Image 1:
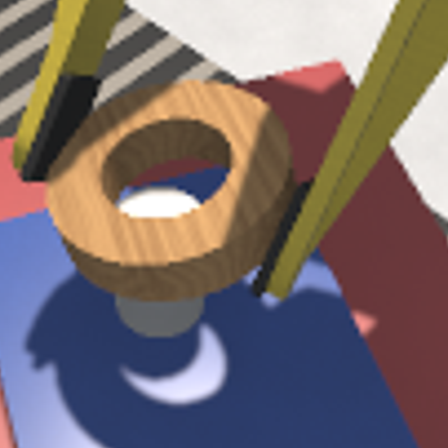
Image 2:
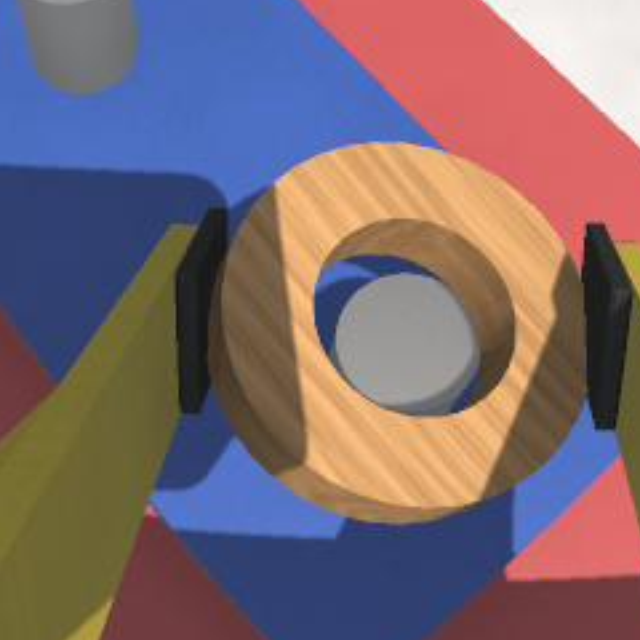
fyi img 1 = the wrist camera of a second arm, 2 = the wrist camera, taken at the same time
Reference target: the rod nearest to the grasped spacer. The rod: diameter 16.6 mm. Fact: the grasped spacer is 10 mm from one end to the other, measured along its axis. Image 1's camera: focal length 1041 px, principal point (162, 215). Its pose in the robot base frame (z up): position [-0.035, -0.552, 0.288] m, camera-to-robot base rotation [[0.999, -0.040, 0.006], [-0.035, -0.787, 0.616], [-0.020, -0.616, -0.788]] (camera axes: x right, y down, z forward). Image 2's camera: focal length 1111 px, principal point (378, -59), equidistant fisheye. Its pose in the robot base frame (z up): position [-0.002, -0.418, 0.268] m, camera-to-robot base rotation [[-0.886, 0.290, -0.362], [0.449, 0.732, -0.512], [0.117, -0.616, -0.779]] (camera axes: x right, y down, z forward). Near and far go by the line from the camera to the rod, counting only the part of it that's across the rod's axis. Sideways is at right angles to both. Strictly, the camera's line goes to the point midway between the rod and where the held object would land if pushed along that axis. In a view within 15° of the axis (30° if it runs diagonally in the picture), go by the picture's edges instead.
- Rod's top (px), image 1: (157, 223)
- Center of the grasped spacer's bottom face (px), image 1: (178, 205)
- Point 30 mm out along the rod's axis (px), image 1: (152, 99)
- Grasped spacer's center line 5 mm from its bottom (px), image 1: (171, 185)
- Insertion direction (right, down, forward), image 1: [0.02, 0.62, 0.79]
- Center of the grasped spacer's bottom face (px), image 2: (387, 344)
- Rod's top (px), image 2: (409, 340)
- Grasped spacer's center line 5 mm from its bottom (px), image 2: (402, 330)
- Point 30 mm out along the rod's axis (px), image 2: (457, 238)
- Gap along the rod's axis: 4.3 mm
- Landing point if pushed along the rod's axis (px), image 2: (382, 356)
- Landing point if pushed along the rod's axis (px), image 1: (178, 221)
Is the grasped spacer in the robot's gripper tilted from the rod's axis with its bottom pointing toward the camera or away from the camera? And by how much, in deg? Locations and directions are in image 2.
Toward, 6°
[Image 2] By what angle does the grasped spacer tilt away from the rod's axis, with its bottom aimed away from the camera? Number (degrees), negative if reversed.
-6
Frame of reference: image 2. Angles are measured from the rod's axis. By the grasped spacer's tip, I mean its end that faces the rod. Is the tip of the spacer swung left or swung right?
It's swung left.
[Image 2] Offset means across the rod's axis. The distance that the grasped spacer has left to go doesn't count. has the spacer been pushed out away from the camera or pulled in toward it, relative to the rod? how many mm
pulled in toward the camera, 3.0 mm
